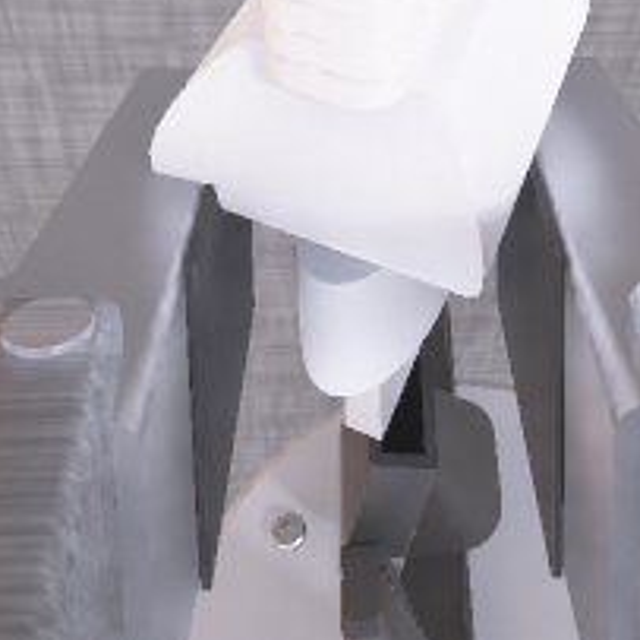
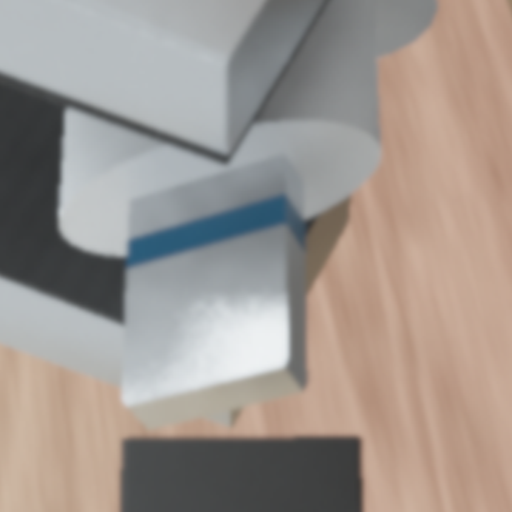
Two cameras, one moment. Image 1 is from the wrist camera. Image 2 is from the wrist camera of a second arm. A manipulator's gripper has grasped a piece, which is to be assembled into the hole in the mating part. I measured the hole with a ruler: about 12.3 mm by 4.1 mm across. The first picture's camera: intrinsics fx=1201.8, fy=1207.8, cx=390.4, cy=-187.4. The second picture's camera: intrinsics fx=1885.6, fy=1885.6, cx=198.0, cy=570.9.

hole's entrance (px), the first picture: (401, 389)
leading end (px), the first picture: (388, 378)
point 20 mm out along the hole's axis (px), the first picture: (437, 267)
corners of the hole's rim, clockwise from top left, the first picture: (379, 329), (418, 332), (425, 455), (382, 453)
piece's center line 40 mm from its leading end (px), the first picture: (384, 82)
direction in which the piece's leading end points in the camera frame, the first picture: [0.01, 0.82, 0.58]
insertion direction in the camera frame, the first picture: [-0.15, 0.81, 0.57]
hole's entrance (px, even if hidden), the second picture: (241, 456)
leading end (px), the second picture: (214, 399)
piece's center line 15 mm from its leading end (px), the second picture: (215, 214)
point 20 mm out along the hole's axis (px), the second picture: (239, 175)
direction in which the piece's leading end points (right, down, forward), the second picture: [-0.01, 0.88, -0.47]
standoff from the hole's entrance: 4.9 mm
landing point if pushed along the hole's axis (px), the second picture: (214, 469)
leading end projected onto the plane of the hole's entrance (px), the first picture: (380, 406)

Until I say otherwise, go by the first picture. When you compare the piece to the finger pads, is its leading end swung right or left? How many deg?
0 degrees

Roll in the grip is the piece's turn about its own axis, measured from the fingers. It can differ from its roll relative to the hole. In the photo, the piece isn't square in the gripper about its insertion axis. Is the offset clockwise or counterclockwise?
Clockwise

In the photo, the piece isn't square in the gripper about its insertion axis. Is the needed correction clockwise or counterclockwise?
Counterclockwise

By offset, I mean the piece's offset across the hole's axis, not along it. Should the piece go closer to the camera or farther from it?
Farther

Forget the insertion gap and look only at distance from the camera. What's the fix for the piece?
Move it away from the camera.

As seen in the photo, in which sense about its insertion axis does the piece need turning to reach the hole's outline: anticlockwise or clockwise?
anticlockwise

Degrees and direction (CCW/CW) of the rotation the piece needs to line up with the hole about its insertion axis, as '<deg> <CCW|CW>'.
24 CCW

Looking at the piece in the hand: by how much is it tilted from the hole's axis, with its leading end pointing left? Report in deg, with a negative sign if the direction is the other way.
-9

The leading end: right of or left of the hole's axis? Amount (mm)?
left, 1.5 mm

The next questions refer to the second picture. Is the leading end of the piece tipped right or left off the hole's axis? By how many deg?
0 degrees
